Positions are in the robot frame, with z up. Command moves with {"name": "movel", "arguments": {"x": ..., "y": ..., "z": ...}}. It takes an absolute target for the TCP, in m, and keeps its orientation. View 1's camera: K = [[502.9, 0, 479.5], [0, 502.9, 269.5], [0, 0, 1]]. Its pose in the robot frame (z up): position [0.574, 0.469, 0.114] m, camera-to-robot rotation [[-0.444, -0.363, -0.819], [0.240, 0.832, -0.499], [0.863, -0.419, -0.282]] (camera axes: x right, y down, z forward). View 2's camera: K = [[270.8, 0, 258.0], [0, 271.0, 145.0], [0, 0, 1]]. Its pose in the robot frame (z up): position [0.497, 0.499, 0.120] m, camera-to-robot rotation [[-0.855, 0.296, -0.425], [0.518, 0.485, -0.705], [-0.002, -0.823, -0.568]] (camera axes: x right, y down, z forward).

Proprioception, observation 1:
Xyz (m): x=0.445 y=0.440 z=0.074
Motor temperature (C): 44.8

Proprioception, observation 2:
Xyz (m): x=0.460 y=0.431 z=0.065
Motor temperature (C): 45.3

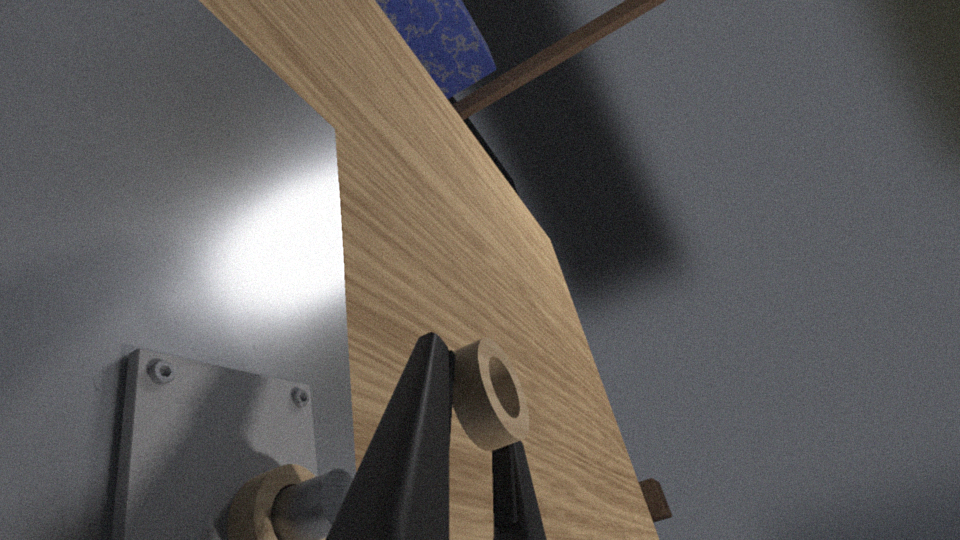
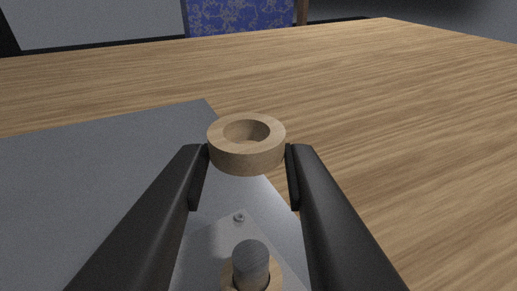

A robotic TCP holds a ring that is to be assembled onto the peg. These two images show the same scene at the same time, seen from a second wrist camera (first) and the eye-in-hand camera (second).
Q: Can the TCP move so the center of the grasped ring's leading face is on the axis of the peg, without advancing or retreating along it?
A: {"name": "movel", "arguments": {"x": 0.467, "y": 0.444, "z": 0.065}}

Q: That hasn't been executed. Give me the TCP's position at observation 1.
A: x=0.445 y=0.440 z=0.074

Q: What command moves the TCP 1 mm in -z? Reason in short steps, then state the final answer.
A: Now at x=0.460 y=0.431 z=0.065
Move by x=0.000 y=0.000 z=-0.001
x: 0.460 + 0.000 = 0.460
y: 0.431 + 0.000 = 0.431
z: 0.065 - 0.001 = 0.064
So: {"name": "movel", "arguments": {"x": 0.460, "y": 0.431, "z": 0.064}}
